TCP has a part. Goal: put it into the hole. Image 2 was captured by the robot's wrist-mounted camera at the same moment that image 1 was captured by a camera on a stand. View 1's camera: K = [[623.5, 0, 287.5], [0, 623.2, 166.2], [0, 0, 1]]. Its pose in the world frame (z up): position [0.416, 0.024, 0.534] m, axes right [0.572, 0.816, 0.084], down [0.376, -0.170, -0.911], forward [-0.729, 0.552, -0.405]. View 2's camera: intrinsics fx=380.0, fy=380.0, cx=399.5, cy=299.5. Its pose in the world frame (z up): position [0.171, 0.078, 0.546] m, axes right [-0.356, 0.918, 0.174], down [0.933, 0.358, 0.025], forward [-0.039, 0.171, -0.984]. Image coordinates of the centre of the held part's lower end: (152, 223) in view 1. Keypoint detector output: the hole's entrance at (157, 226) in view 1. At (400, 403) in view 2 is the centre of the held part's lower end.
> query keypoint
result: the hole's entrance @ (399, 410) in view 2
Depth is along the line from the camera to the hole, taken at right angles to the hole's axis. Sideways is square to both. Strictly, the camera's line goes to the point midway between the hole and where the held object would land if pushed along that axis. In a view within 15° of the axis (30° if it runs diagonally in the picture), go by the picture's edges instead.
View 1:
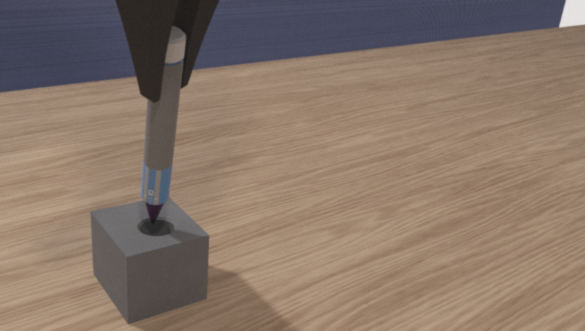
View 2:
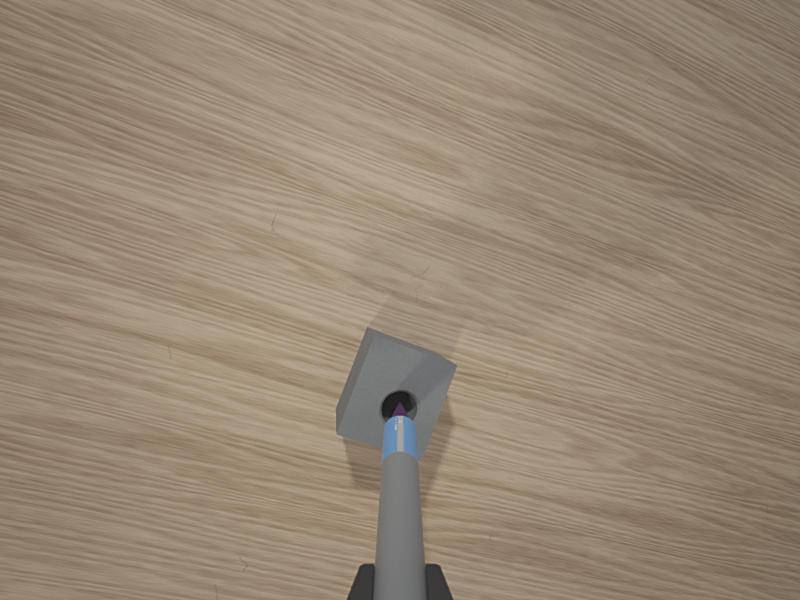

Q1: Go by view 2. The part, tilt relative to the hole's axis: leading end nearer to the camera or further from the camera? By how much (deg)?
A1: nearer, 8°
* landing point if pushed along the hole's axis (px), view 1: (152, 224)
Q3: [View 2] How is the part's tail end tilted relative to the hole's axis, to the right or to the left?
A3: left
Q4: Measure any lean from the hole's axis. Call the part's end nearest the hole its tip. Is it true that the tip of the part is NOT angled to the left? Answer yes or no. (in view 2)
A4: yes
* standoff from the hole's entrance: 0.3 mm
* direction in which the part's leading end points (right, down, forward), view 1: [-0.20, 0.74, 0.64]
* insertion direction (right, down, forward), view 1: [-0.08, 0.91, 0.40]
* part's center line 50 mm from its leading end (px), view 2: (400, 507)
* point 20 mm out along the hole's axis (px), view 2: (410, 428)
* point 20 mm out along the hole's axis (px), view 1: (157, 182)
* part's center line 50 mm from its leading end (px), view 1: (160, 129)
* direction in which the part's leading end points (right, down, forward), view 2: [0.00, -0.28, 0.96]
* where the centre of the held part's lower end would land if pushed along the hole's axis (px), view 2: (399, 403)
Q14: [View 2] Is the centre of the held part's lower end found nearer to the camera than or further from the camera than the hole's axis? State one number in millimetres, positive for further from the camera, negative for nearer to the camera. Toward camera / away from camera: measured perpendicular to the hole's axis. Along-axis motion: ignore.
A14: -2.2
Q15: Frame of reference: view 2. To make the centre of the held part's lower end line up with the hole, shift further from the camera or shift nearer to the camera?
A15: further
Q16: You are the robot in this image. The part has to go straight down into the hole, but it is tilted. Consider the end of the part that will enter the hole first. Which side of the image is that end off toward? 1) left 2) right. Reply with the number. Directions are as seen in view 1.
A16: 1
